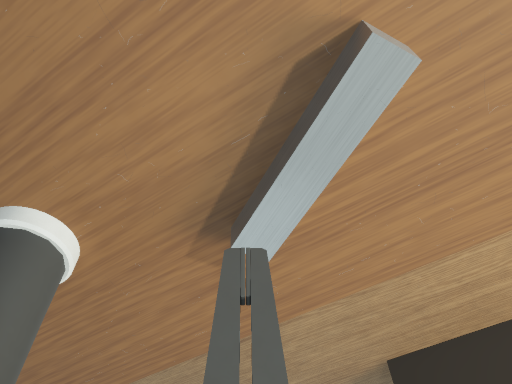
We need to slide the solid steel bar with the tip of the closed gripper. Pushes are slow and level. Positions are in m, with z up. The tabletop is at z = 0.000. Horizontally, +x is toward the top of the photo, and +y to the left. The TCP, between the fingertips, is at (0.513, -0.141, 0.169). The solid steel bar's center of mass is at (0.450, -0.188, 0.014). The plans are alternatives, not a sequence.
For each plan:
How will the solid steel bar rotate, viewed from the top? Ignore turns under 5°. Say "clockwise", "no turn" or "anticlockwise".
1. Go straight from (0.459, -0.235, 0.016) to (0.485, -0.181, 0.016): anticlockwise
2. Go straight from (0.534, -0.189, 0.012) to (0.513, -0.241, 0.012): clockwise
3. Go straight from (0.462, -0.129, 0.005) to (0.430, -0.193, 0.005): anticlockwise
